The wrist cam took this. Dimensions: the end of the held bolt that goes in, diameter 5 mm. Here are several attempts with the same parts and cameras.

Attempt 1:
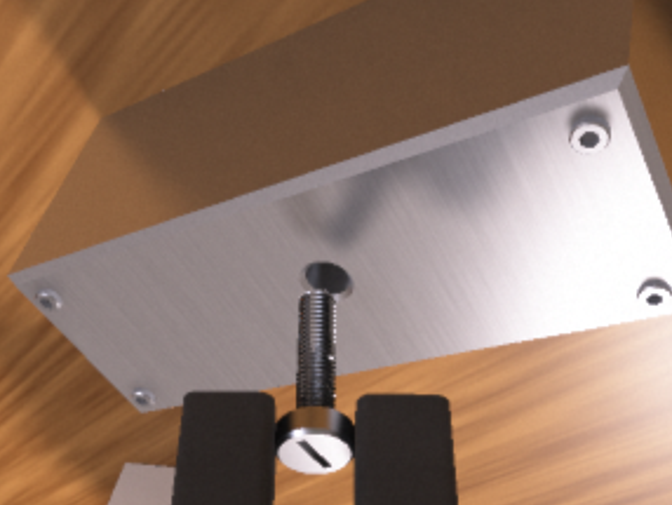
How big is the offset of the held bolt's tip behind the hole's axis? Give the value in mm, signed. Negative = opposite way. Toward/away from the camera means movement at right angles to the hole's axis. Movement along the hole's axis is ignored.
-2.8
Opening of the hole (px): (326, 282)
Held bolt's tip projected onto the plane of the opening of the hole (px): (328, 267)

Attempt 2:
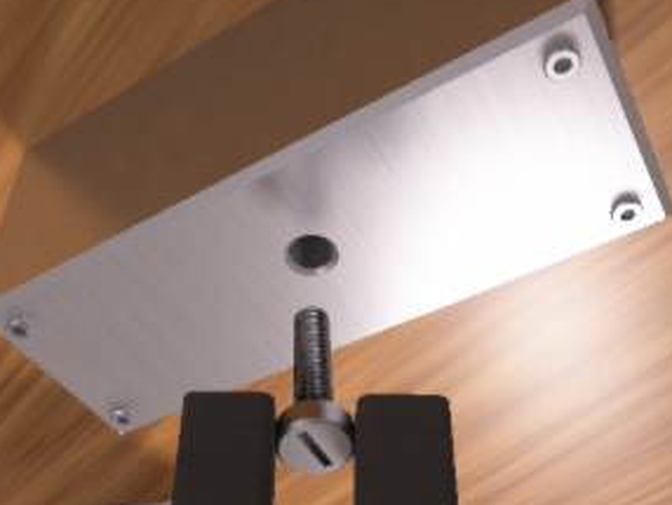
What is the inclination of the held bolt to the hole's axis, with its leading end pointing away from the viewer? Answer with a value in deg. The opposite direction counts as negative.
6.7
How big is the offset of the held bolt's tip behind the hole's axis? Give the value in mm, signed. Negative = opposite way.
1.9
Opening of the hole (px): (311, 255)
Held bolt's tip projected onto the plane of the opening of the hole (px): (311, 265)

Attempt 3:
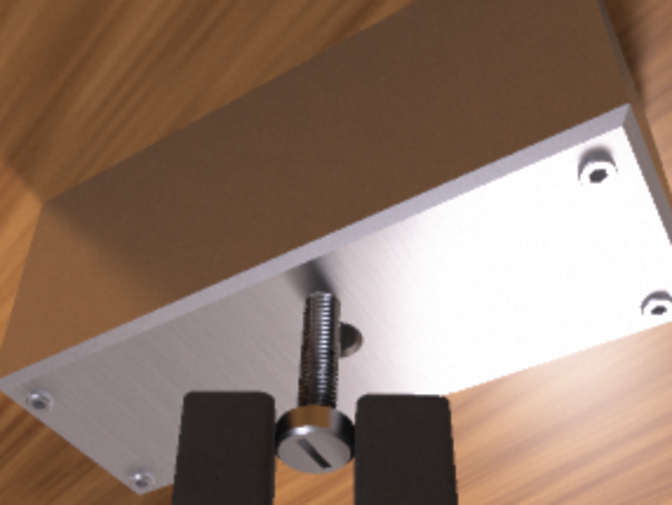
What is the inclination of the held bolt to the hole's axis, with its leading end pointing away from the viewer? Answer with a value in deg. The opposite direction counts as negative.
-0.1
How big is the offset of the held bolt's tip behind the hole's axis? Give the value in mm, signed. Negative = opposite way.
-7.6
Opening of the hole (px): (335, 340)
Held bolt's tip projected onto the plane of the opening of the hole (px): (322, 302)

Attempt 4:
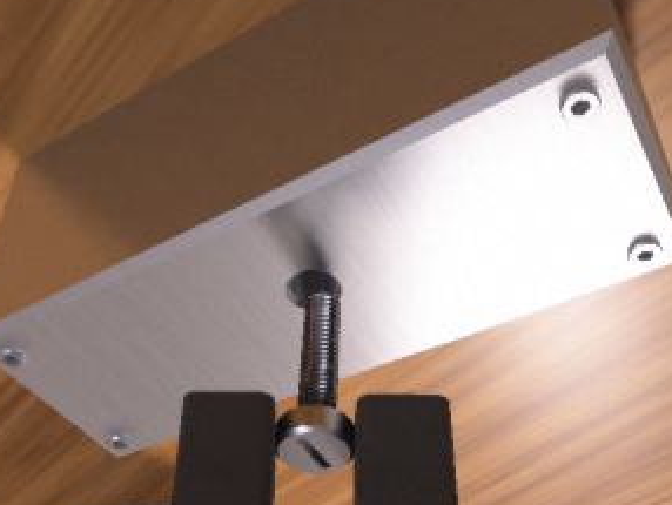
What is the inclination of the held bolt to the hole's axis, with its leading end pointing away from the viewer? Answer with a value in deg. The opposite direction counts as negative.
0.7
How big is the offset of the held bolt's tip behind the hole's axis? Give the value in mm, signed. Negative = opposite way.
-0.3
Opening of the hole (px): (313, 290)
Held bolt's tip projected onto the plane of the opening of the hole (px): (323, 288)

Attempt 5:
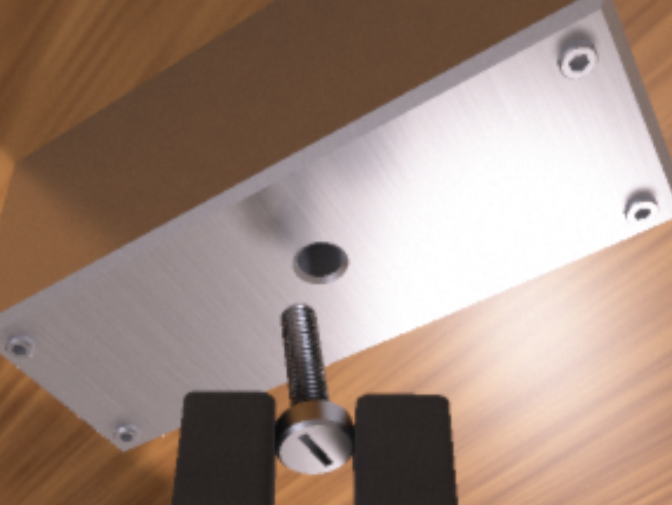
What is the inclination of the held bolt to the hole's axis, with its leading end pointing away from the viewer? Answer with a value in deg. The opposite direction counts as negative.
4.3
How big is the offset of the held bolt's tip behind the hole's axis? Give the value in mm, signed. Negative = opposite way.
2.5
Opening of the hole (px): (320, 263)
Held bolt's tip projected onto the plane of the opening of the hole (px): (296, 278)

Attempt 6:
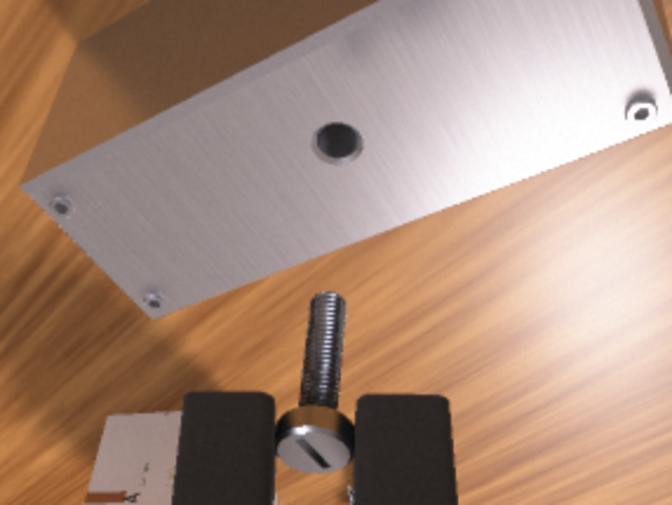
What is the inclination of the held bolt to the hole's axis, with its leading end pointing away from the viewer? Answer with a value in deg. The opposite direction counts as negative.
0.0
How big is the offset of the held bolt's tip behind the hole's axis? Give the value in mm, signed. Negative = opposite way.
3.1
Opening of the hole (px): (337, 144)
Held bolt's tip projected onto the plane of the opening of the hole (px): (342, 161)

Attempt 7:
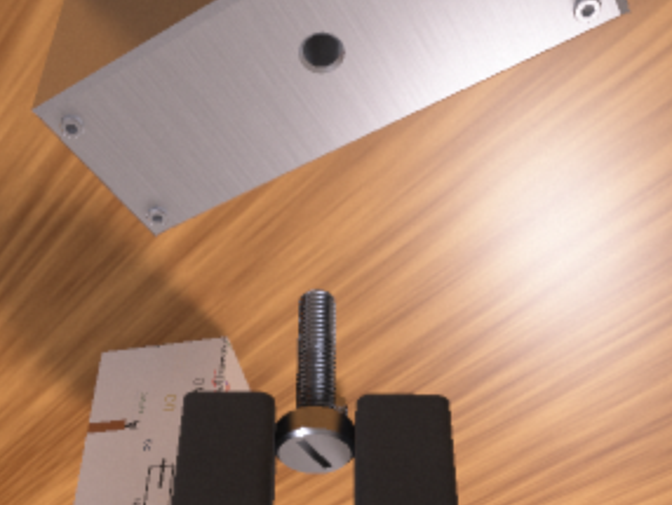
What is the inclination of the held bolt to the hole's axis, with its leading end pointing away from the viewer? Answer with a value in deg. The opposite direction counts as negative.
0.0
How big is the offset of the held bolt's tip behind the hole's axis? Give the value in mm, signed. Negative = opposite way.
0.0
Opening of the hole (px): (321, 53)
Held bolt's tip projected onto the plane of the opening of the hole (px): (321, 53)

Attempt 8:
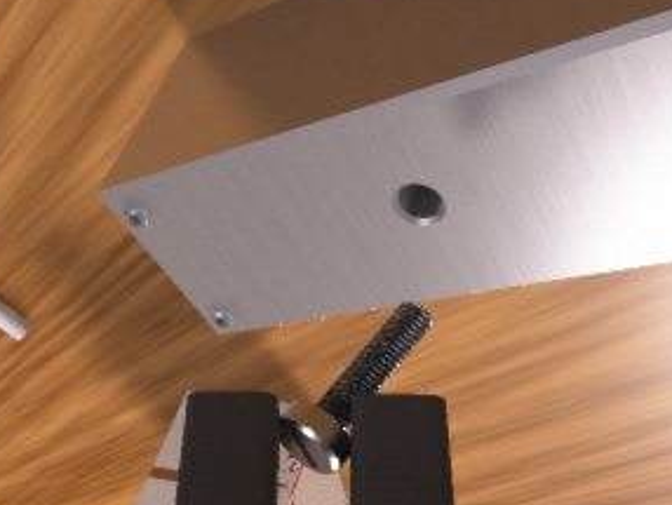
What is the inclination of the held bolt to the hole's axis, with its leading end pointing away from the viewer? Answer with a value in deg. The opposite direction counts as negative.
-5.5
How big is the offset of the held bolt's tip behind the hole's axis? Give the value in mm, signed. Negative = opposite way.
-0.7
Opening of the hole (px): (418, 205)
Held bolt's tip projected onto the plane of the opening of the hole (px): (449, 209)
